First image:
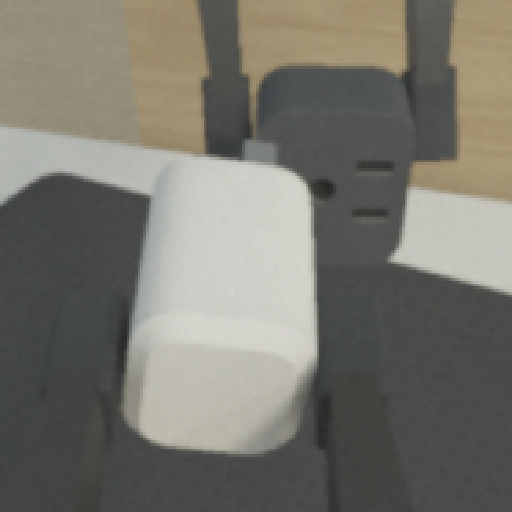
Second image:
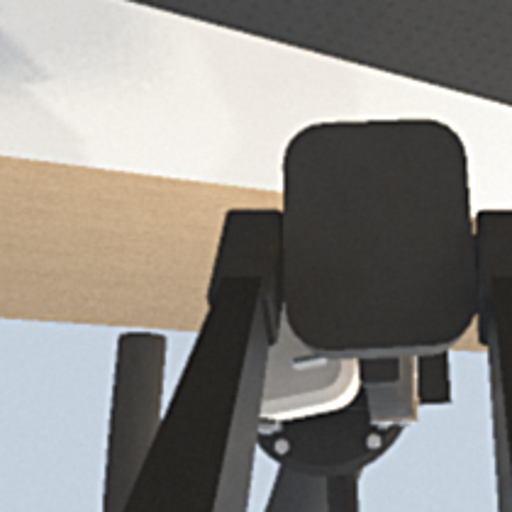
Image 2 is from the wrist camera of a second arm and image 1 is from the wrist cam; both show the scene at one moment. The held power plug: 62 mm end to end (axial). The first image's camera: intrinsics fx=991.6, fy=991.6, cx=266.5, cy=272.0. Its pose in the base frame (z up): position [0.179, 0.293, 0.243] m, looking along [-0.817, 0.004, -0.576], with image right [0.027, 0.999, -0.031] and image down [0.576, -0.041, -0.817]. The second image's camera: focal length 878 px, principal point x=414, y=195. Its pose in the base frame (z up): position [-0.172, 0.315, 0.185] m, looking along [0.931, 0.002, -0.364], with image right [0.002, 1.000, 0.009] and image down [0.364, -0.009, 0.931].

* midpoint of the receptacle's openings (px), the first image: x=348, y=191
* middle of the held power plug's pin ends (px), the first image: x=230, y=166
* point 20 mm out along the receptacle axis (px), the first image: x=353, y=251
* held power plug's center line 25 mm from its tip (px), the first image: x=225, y=247
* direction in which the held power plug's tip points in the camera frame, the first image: [0.01, -0.66, 0.75]
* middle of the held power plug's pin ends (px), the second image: x=276, y=333
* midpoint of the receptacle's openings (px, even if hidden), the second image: x=397, y=254
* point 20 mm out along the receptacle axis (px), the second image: x=396, y=271
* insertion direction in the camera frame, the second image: [0.04, -0.26, -0.96]
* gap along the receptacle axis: 10 mm
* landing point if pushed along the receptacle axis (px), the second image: x=270, y=327
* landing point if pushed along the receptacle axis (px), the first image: x=231, y=138

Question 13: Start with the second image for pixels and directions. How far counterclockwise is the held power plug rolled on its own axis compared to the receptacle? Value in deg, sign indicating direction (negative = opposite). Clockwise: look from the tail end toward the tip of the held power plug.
-8.6

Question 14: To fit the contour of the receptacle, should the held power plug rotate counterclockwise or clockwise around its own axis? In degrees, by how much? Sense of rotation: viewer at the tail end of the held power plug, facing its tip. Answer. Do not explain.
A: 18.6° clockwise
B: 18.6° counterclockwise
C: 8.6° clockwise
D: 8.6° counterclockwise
D

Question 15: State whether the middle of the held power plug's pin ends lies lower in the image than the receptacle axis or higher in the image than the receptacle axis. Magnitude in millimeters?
lower, 15 mm

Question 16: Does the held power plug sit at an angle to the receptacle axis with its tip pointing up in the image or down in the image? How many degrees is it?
0.0°

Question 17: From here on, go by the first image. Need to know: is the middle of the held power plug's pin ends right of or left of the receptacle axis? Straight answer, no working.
left

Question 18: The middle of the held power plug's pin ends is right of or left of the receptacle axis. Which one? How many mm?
left, 24 mm
